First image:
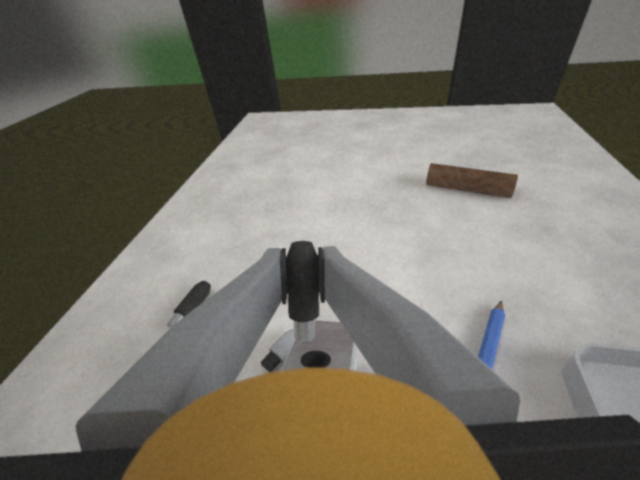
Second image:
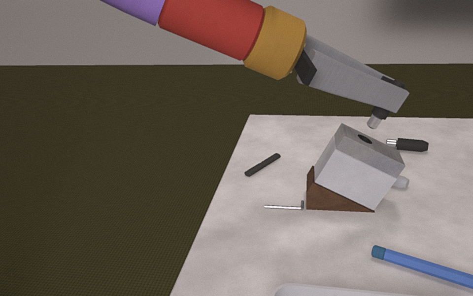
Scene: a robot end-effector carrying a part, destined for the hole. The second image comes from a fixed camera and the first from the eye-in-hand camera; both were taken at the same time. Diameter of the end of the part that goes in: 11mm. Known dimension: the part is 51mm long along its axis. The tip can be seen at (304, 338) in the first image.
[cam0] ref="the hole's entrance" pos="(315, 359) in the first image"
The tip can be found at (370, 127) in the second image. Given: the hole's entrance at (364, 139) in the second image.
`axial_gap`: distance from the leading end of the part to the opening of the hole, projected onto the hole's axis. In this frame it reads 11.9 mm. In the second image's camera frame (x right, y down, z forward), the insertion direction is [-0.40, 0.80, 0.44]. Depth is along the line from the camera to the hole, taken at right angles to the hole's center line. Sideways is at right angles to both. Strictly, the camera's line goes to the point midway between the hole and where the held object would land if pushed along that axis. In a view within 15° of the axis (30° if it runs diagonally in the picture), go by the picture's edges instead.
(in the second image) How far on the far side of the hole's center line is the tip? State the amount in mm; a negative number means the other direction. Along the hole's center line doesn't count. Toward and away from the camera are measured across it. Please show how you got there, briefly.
The second image: tip at (370, 127), hole at (364, 139)
The first image: tip at (304, 338), hole at (315, 359)
Let g be the gap along the axis, d the offset away from the second image's camera, and s the offset to the right in the second image
s ≈ -1.8 mm
In the second image it looks 12.9 mm out along the axis: 0.96 g + 0.29 d = 12.9
In the first image it looks -5.5 mm across the axis (right is positive): -0.87 d + 0.49 s = -5.5
Solving: g = 11.8 mm, d = 5.3 mm
Answer: 5.3
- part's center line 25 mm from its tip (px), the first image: (303, 294)
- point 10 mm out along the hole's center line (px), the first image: (315, 342)
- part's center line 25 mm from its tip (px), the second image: (384, 105)
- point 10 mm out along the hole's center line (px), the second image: (370, 130)
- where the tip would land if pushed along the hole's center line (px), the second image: (364, 136)
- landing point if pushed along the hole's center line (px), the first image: (305, 358)
